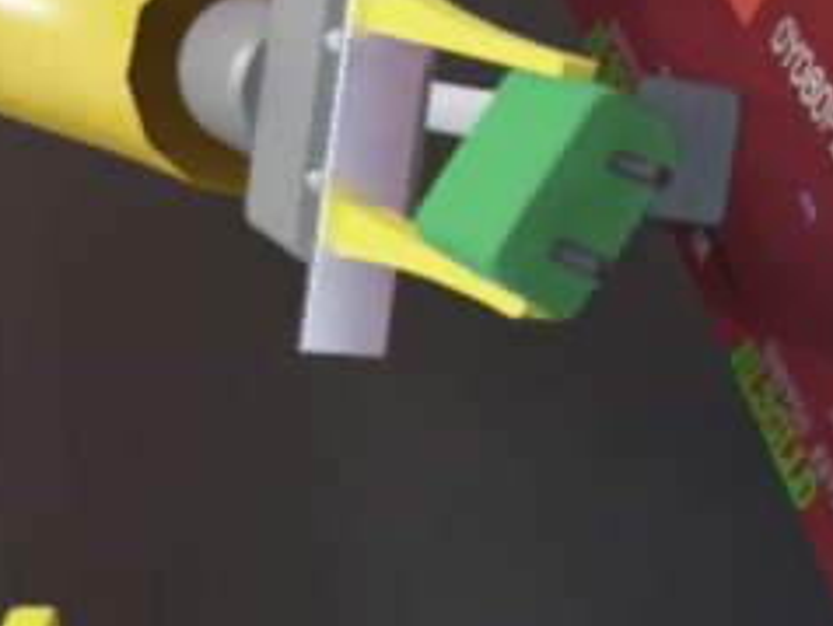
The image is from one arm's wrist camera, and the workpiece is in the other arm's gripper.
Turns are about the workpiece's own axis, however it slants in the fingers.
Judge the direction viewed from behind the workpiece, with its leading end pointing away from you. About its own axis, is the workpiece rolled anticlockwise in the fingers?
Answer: Yes
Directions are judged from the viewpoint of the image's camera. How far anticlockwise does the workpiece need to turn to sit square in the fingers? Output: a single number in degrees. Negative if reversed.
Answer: +27
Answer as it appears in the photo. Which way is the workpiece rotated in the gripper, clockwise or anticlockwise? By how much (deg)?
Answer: 27 degrees clockwise
